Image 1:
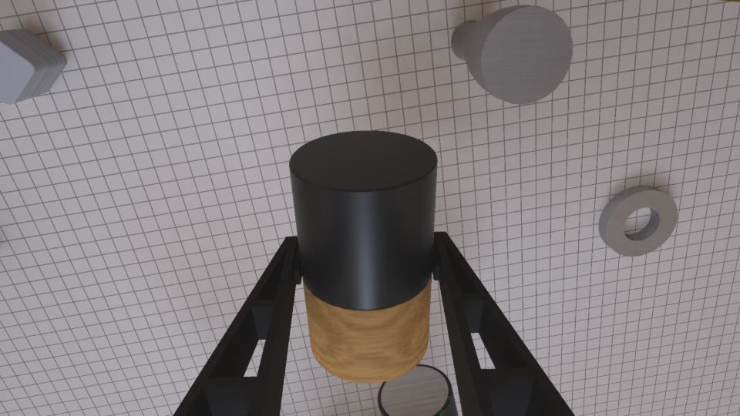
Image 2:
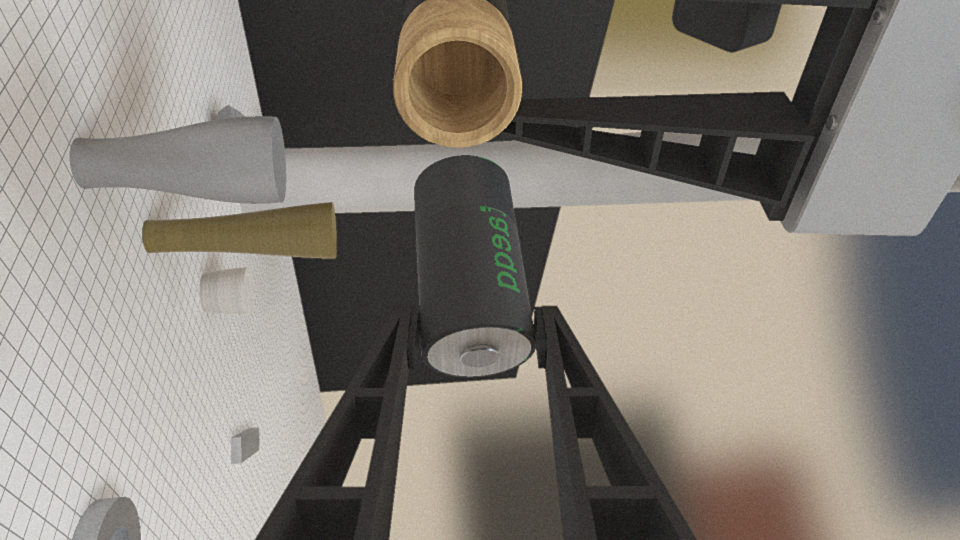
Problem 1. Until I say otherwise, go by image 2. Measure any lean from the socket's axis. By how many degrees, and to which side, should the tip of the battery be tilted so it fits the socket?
3.1° to the right
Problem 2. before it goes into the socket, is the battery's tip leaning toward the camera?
yes
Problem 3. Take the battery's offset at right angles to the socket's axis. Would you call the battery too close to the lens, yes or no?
No
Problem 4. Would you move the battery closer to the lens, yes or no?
Yes
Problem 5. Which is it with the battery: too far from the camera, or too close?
Too far from the camera, 15 mm.
